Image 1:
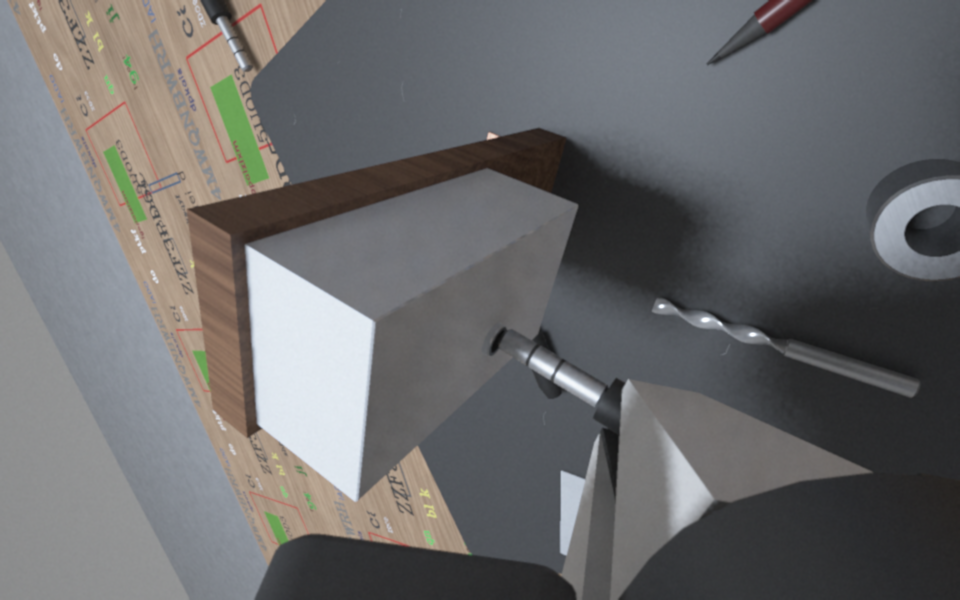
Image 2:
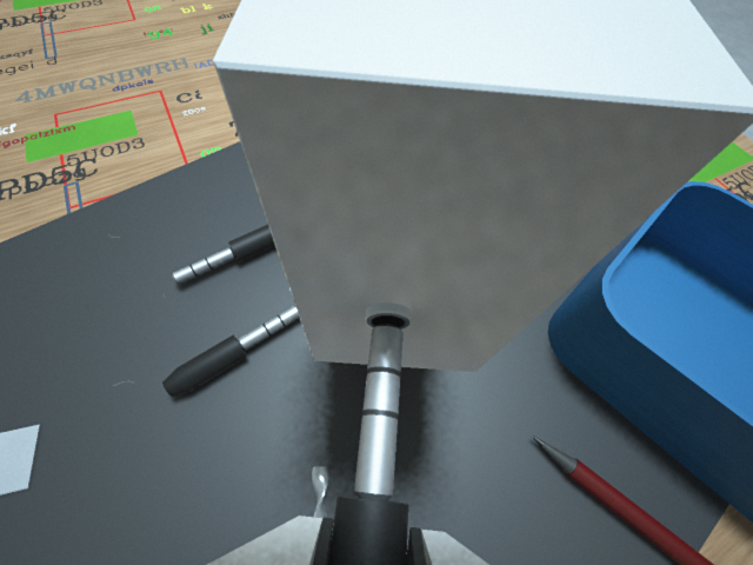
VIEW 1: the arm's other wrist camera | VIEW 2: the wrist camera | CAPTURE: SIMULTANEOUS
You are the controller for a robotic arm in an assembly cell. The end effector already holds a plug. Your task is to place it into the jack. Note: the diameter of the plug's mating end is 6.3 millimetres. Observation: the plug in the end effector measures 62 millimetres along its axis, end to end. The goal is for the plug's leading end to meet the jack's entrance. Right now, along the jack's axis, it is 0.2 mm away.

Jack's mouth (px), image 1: (497, 341)
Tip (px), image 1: (503, 337)
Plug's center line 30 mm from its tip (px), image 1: (604, 398)
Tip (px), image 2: (387, 327)
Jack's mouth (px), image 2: (388, 322)
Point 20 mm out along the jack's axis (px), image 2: (383, 430)
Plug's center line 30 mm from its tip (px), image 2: (372, 499)
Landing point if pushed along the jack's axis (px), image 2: (387, 326)
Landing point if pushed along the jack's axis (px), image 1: (502, 337)
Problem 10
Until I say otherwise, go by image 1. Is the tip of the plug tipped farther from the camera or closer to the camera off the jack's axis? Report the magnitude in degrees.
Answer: Closer, 1 deg
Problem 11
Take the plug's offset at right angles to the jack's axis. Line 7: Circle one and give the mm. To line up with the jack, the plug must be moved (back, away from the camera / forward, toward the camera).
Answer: Forward, toward the camera, 1.8 mm
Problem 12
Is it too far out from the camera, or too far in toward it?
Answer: Too far out from the camera, 1.8 mm.
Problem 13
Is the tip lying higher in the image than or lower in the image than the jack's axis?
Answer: Higher
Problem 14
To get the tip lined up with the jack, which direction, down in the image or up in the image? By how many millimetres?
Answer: Down, 1.6 mm
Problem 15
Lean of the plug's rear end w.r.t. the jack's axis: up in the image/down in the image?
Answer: Down
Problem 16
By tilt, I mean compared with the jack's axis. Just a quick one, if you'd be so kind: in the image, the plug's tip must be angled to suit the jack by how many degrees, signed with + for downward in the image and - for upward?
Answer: +2°
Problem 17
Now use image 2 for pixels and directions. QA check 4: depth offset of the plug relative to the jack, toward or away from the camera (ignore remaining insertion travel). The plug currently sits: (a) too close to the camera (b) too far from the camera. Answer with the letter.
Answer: b
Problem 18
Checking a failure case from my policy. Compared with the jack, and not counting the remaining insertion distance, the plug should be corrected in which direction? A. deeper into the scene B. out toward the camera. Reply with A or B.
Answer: B
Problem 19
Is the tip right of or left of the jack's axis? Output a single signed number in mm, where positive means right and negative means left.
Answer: 0.0
